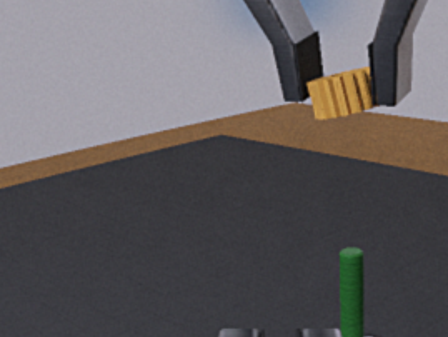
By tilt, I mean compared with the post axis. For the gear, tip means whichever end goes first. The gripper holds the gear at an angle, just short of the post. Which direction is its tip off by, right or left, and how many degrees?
Right, 12 degrees
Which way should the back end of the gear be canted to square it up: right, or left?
It should be canted right.
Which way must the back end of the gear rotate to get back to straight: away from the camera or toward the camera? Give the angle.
Toward the camera, 4°
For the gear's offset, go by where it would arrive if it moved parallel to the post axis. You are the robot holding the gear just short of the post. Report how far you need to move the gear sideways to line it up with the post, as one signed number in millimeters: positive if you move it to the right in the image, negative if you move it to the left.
-1.3 mm
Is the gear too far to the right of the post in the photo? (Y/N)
Y
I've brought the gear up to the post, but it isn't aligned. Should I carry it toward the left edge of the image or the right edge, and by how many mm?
The left edge, 1.3 mm
